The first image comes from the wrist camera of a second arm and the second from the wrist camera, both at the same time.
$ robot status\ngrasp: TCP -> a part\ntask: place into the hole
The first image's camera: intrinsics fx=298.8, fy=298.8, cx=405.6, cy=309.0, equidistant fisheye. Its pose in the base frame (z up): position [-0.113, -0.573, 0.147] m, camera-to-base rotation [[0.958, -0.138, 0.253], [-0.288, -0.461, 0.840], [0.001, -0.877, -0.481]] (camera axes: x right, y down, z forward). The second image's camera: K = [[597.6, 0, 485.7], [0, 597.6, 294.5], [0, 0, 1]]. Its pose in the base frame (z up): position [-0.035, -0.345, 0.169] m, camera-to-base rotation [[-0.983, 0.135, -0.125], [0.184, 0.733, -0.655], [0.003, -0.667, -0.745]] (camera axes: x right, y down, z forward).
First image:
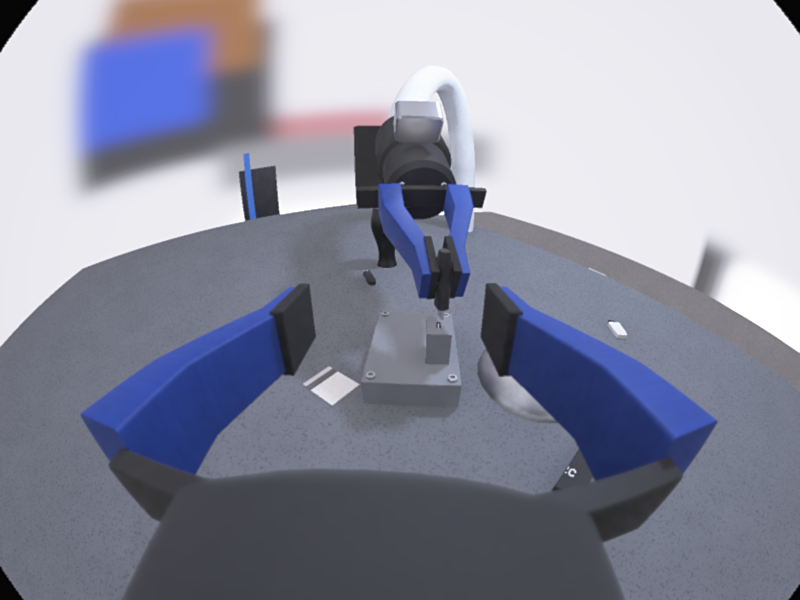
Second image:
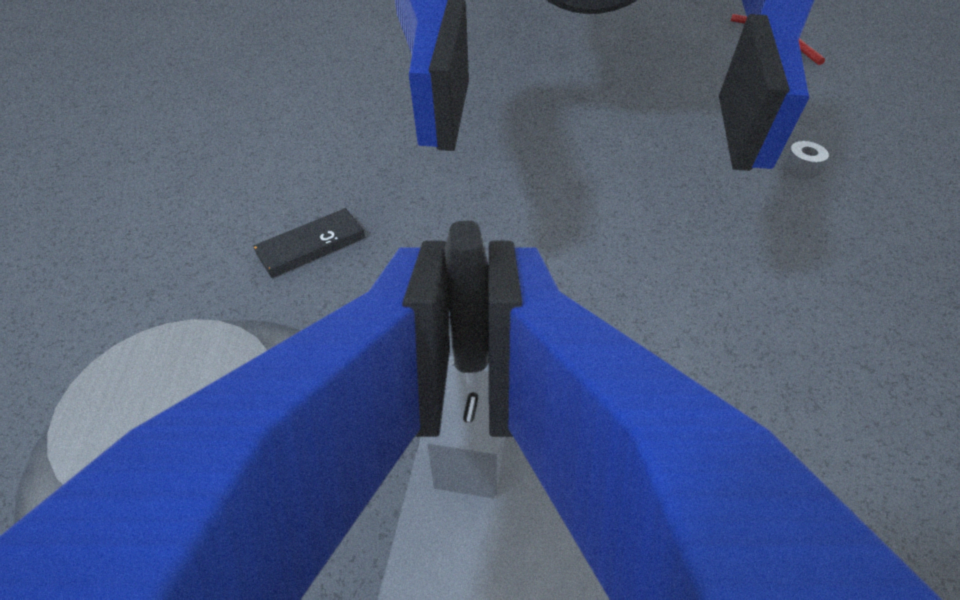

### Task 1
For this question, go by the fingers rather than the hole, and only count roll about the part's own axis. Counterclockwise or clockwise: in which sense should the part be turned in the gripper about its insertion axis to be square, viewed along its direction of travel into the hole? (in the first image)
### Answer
Clockwise
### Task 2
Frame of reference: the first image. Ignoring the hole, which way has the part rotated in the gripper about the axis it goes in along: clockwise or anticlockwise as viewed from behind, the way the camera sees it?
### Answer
anticlockwise
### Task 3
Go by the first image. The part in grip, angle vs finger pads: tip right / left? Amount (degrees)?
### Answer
0 deg
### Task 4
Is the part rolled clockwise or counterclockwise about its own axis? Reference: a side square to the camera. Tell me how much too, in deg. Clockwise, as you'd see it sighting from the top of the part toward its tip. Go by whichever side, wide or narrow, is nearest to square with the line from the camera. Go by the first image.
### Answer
Unclear from this view: somewhere between 9 deg counterclockwise and 45 deg counterclockwise. A closer look or another angle would help.
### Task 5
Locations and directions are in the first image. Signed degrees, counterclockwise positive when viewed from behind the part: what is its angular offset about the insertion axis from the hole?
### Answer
+17
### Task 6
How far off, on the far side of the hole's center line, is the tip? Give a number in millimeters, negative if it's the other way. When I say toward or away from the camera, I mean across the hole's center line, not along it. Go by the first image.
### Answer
-4.1
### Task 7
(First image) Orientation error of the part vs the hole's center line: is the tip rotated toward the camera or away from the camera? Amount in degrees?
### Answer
toward, 1 deg
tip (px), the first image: [440, 316]
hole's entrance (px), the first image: [438, 325]
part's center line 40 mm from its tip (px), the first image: [444, 255]
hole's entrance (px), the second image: [470, 407]
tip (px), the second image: [470, 371]
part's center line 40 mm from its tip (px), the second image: [466, 248]
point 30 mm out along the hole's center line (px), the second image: [468, 328]
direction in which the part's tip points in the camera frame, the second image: [0.00, 0.66, 0.75]
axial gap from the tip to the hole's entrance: 8.8 mm
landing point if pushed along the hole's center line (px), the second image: [471, 392]
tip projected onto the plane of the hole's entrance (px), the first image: [439, 328]
